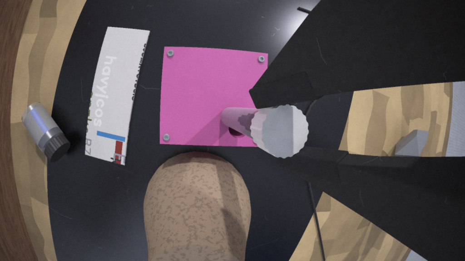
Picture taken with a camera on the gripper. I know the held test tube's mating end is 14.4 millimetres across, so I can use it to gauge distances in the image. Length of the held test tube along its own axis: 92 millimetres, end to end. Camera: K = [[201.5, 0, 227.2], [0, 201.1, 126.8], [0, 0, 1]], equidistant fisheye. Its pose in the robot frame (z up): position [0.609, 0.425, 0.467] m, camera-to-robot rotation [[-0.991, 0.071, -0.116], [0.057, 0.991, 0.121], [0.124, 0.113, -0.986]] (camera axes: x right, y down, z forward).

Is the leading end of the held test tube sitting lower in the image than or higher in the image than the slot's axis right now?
Higher

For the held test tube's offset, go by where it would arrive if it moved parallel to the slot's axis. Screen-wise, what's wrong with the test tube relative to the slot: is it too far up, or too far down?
It's too far up on the screen.

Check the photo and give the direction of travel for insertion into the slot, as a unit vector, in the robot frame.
[0.00, 0.00, -1.00]

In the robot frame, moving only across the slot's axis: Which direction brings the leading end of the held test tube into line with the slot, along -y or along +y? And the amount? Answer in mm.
9.6 mm +y

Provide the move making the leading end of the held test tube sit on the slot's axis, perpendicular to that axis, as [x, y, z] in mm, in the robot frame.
[-6.7, 9.6, 0.0]

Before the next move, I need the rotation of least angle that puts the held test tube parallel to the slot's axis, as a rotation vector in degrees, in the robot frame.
[0, 4, 0]

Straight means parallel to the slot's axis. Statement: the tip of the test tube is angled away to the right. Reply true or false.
false

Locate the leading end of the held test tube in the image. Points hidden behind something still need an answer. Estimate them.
(229, 116)

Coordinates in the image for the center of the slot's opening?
(238, 128)

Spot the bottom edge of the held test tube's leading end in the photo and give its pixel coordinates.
(229, 125)

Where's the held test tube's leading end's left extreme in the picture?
(221, 116)

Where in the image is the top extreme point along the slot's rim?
(238, 118)

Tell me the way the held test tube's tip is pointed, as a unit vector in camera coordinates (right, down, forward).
[-0.19, -0.10, 0.98]

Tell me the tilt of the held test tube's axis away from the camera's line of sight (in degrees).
12

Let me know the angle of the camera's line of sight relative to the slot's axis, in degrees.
12

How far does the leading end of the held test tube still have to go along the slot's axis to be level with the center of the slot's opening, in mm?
Can't tell exactly from nearly end-on: probably 0 to 14 mm. A look from the side would settle it.

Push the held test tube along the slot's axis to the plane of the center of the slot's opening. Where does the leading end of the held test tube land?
(229, 116)

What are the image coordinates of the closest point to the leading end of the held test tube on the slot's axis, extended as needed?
(239, 128)
